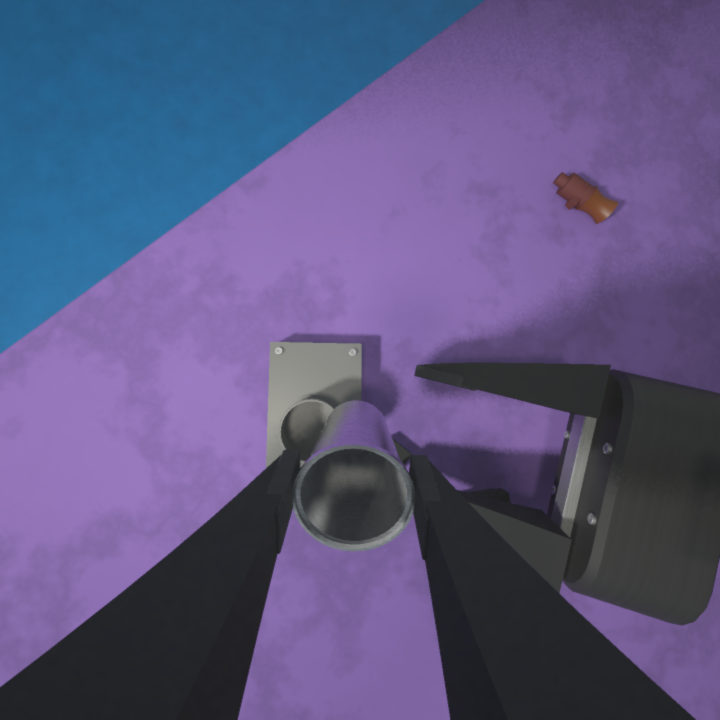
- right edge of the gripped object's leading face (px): (386, 430)
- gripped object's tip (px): (356, 429)
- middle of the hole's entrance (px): (310, 431)
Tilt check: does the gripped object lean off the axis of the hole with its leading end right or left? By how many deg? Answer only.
right, 6°
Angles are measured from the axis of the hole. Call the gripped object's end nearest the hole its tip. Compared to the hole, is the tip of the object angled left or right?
Right.
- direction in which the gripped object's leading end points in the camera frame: [0.01, -0.26, 0.97]
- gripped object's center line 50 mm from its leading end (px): (353, 496)
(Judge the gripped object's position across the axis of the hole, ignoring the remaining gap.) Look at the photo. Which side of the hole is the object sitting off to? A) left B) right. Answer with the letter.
B
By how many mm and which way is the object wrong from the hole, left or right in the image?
22.0 mm right
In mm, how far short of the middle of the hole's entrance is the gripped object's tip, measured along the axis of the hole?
Unclear when looking along the axis: about 10 to 31 mm. A look from the side would settle it.
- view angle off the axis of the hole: 6°
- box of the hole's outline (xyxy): [280, 401, 340, 461]
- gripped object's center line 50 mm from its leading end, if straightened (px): (371, 444)
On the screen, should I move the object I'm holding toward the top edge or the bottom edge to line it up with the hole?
bottom
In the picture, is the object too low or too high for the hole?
It's too high in the picture.
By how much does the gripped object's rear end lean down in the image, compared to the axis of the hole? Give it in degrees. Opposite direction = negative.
+21
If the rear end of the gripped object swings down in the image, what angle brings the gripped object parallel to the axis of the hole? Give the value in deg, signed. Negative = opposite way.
-21
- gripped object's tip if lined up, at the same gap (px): (309, 436)
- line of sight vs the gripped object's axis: 27°
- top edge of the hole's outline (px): (311, 401)
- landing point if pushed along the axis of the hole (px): (352, 424)
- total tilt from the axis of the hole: 22°
